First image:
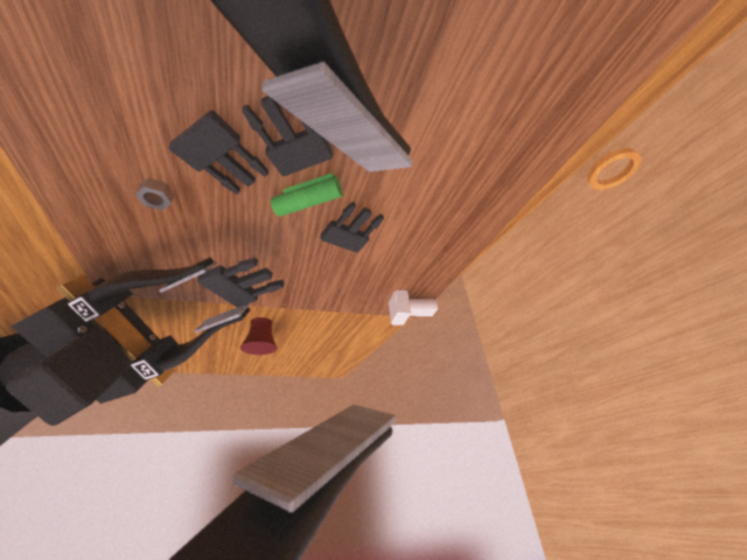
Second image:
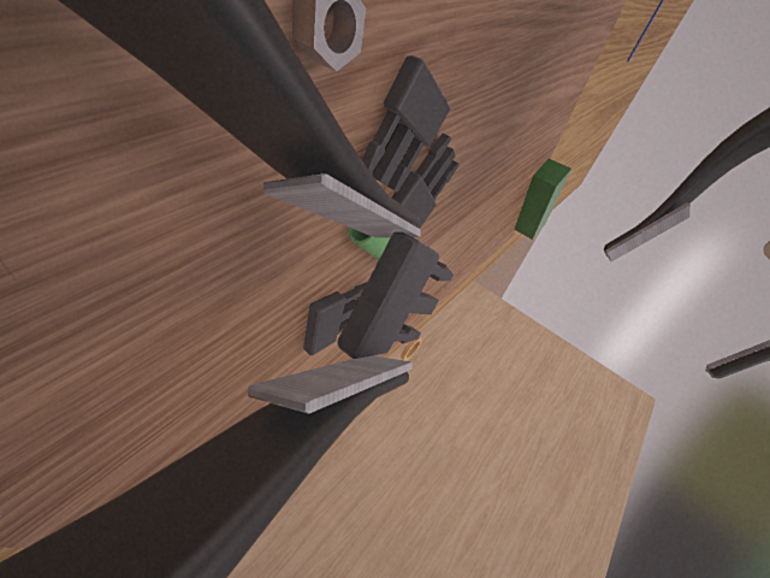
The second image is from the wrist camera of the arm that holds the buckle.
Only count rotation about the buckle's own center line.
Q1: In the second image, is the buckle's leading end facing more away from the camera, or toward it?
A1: away
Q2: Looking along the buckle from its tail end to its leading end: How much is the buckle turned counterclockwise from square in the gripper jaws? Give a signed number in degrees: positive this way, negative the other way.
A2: -26
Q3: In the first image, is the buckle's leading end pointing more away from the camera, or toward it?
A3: toward
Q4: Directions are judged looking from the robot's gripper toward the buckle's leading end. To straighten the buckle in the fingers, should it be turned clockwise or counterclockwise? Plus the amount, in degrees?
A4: counterclockwise, 26 deg
